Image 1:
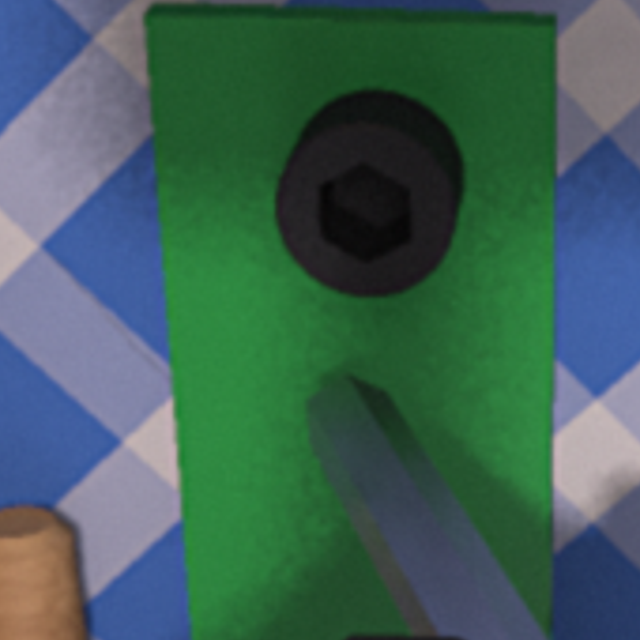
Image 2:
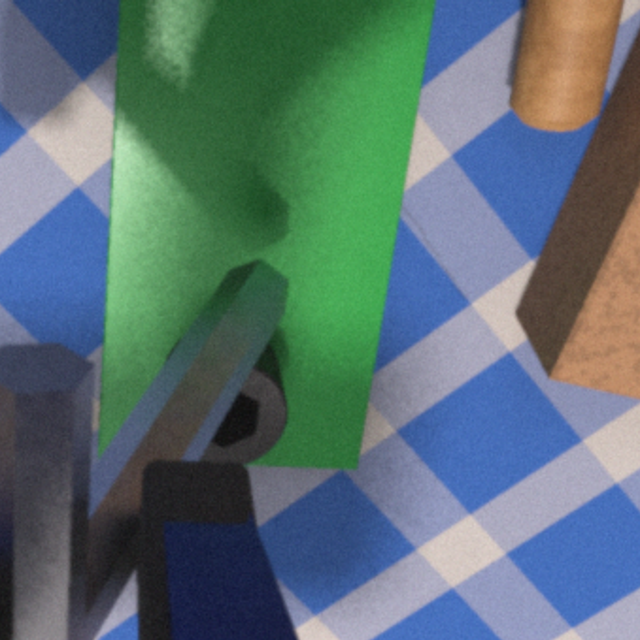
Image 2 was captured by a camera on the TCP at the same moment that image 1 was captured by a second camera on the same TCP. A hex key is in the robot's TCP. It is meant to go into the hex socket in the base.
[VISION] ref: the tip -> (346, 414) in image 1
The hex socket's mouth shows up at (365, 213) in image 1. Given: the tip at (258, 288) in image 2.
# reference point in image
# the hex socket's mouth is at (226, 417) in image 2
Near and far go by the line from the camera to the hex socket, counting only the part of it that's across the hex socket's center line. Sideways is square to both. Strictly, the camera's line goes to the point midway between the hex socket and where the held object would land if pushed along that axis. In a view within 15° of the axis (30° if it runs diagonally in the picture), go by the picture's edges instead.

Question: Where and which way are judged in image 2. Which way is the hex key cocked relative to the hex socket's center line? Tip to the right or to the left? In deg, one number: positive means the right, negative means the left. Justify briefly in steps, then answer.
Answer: Tip at (258, 288)
50 mm back along its center line: (125, 499)
If it were straight, that would be at (304, 514)
The difference has a component of 174.4 px to the left
At about 10.71 px/mm, that's 174.4 / 10.71 = 16.3 mm
Its back end leans asin(16.3 / 50) = 19° that way, so its tip points to the right
=> 19
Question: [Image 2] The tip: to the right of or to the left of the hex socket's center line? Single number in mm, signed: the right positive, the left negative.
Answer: 6.5
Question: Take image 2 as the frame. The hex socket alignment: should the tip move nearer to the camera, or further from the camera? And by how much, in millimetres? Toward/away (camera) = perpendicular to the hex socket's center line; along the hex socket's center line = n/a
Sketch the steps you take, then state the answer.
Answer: Image 2: tip at (258, 288), hex socket at (226, 417)
Image 1: tip at (346, 414), hex socket at (365, 213)
Let g be the gap along the axis, d the offset away from image 2's camera, and s the offset to the right in image 2
s ≈ 6.5 mm
In image 2 it looks -14.8 mm out along the axis: 0.49 g + 0.87 d - 0.03 s = -14.8
In image 1 it looks 17.5 mm out along the axis: 0.34 g - 0.78 d + 0.53 s = 17.5
Solving: g = 1.2 mm, d = -17.5 mm
=> 17.5 mm further
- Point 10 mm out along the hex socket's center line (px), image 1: (351, 252)
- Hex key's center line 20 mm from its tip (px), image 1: (398, 503)
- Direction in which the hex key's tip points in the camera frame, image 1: [-0.33, -0.45, 0.83]
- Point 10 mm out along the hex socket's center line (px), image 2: (231, 457)
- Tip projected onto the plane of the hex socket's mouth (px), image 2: (257, 284)
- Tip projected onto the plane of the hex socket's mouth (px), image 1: (348, 409)
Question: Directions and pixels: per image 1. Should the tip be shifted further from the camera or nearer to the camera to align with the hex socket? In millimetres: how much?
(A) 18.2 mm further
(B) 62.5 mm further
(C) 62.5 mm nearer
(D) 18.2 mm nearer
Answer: D
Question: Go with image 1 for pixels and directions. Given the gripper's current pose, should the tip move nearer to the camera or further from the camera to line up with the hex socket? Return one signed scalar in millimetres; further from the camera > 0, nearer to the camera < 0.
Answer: -18.2
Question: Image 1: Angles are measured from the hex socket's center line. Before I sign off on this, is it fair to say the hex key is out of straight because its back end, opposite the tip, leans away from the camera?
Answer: No
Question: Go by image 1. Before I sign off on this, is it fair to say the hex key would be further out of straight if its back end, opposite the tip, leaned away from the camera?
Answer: No
